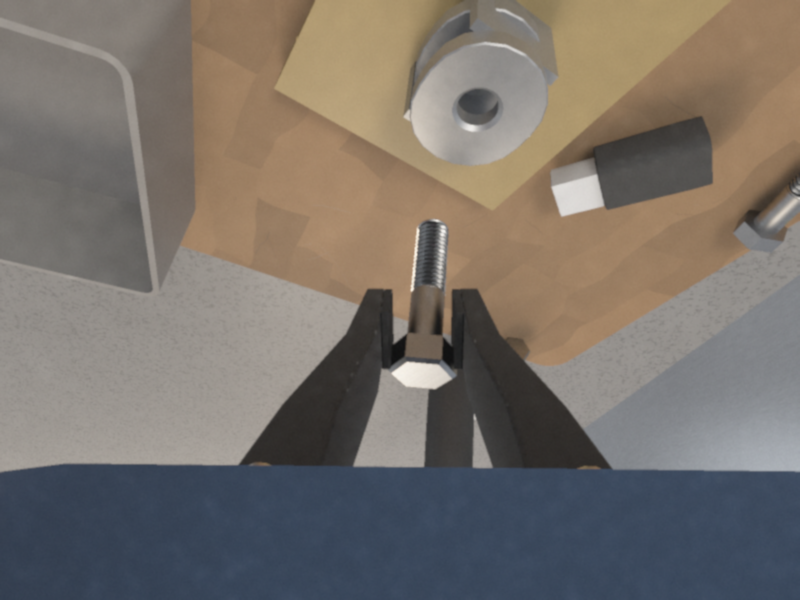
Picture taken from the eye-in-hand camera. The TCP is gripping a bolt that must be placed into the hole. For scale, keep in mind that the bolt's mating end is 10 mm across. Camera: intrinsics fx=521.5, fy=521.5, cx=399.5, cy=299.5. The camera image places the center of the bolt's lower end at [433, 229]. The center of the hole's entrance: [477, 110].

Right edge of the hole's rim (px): [498, 110]
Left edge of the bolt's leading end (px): [417, 228]
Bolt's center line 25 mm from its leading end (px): [428, 292]
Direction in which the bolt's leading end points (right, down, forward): [0.09, -0.81, 0.58]
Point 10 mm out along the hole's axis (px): [477, 134]

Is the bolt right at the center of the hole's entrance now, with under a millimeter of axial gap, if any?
No
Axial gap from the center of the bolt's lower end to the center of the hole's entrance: 8 mm
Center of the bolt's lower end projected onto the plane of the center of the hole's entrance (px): [434, 211]

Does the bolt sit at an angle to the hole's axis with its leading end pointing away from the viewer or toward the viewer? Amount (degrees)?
0 deg

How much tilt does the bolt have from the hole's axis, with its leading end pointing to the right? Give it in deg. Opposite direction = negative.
0

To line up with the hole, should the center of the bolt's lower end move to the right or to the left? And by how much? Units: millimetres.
Right, 11 mm

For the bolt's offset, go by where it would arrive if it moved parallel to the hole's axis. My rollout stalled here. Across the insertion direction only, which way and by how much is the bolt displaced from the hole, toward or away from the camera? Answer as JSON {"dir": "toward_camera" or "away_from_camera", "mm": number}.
{"dir": "away_from_camera", "mm": 38}
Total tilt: 0 deg
